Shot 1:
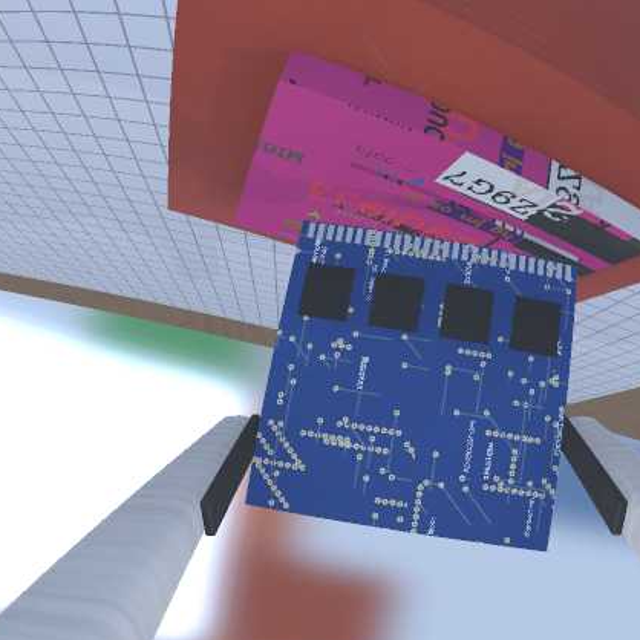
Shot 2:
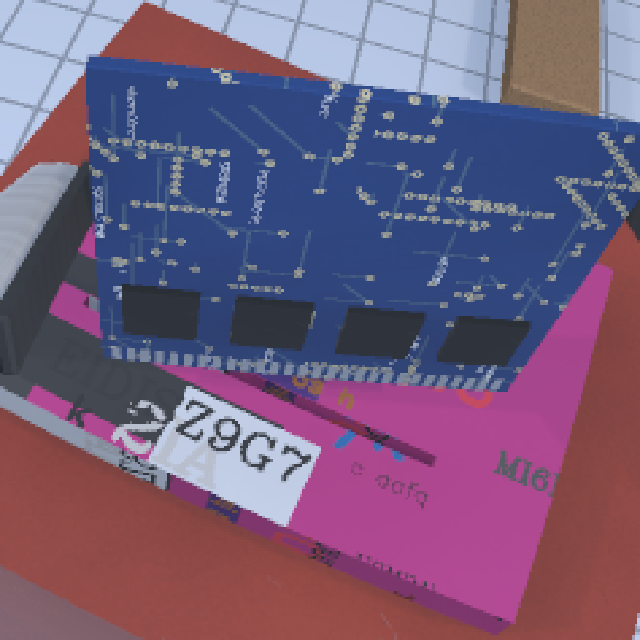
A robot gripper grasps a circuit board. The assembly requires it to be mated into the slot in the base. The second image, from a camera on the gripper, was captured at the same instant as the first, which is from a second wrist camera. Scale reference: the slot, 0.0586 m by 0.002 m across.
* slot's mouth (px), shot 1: (476, 213)
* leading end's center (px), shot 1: (441, 240)
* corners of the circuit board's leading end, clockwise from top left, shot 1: (307, 220), (573, 264), (571, 267), (308, 223)
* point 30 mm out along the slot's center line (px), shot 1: (451, 341)
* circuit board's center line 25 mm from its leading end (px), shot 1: (424, 354)
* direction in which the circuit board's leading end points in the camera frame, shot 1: [0.16, -0.98, 0.13]
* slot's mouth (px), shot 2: (257, 382)
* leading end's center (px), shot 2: (308, 373)
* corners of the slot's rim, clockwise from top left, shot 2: (91, 296), (433, 455), (429, 466), (85, 306)
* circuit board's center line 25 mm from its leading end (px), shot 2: (337, 282)
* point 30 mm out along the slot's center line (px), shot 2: (291, 276)
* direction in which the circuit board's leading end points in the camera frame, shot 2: [-0.17, 0.59, 0.79]
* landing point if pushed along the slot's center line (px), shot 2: (296, 402)
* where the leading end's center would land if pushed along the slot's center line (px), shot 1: (449, 201)
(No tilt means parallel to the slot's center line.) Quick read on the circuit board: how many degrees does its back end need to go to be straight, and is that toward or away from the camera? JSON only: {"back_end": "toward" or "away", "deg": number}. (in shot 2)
{"back_end": "away", "deg": 2.0}
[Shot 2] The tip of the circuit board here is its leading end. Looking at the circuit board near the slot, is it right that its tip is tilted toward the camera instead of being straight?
No
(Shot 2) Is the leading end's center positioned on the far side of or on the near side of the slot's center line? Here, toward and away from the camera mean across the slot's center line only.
near side
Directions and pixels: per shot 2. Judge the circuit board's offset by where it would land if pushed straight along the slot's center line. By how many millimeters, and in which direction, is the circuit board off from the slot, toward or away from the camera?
1 mm toward the camera
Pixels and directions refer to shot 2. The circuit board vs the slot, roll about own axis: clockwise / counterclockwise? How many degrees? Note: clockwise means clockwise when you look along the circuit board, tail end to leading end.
counterclockwise, 21.1°
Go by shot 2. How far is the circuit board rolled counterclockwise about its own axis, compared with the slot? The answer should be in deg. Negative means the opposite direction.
21.1
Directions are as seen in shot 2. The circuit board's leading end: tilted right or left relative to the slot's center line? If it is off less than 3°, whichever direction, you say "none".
none
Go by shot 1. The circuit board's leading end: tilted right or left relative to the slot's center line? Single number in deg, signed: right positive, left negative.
-2.8
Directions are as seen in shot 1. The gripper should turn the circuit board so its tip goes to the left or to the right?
So the tip goes to the right.
